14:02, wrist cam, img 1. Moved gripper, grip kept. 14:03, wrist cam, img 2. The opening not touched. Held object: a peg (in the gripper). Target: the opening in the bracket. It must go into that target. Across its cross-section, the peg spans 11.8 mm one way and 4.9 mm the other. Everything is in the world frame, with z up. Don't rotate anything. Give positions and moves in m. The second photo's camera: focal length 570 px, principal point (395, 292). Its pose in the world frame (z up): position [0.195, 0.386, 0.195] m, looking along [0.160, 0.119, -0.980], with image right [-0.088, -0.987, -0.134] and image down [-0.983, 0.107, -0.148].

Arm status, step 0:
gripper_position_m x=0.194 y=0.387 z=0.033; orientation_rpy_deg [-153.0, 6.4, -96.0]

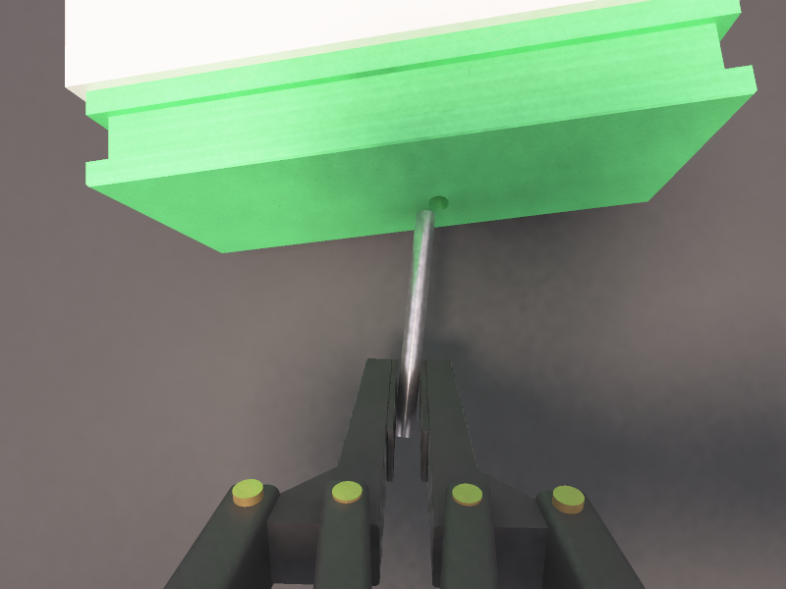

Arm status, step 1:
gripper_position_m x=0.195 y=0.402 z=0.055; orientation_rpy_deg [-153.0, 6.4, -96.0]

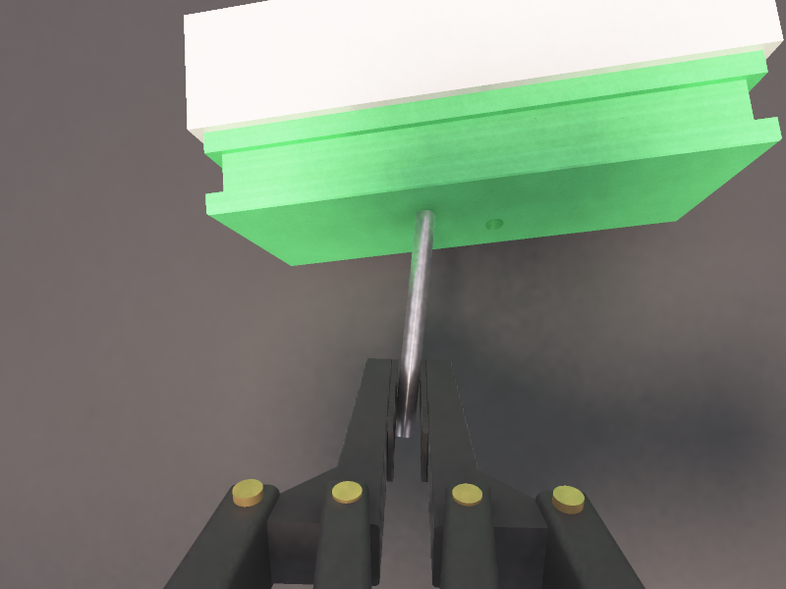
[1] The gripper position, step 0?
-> x=0.194 y=0.387 z=0.033
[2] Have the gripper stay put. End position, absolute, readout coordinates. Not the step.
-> x=0.195 y=0.402 z=0.055
